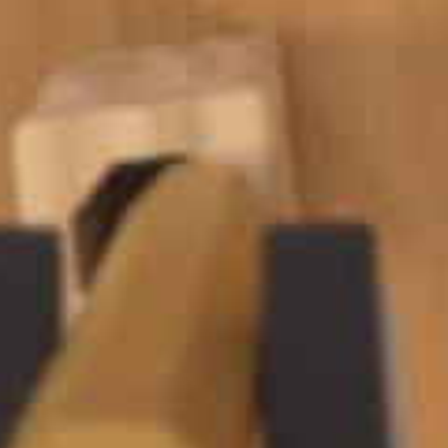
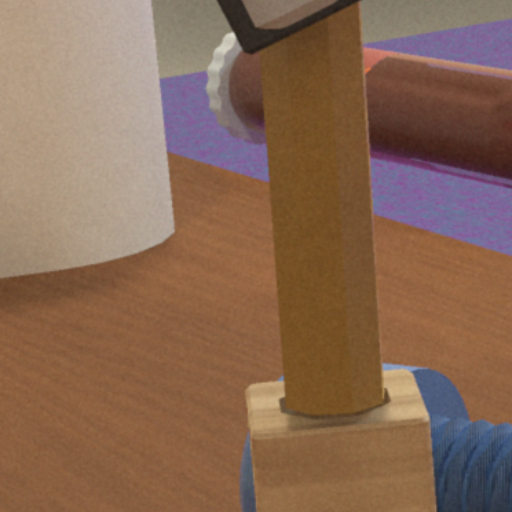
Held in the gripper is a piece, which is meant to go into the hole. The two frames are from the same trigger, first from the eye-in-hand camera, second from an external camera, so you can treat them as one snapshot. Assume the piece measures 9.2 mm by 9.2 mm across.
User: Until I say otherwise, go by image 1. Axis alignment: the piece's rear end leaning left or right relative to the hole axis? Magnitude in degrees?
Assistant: Left, 1.0 degrees

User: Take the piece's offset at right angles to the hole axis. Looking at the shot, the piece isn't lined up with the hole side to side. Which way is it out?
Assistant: Right

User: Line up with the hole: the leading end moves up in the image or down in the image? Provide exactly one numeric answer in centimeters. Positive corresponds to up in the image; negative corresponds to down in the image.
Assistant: -0.03

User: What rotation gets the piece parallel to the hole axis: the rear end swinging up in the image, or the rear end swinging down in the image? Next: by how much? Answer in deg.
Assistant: Down, 0.8 degrees
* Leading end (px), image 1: [203, 239]
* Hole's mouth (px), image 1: [156, 242]
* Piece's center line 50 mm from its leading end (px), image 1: [150, 417]
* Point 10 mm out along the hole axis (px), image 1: [148, 271]
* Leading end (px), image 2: [335, 399]
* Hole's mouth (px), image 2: [334, 400]
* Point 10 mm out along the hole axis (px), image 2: [325, 300]
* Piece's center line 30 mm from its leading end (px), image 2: [314, 85]
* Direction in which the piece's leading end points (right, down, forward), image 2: [0.06, 0.96, 0.26]
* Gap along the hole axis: 0.10 cm
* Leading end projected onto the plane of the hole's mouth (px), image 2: [336, 409]
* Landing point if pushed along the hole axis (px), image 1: [203, 236]

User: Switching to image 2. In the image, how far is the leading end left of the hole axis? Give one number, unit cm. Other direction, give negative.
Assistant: -0.01

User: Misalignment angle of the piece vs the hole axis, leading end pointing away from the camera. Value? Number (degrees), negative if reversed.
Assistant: -0.9

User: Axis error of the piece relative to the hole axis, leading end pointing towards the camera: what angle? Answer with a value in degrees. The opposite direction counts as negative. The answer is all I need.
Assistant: +0.9

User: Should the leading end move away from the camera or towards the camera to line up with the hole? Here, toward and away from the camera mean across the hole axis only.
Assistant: Away

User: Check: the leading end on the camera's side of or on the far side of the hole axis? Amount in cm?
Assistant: Camera's side, 0.30 cm
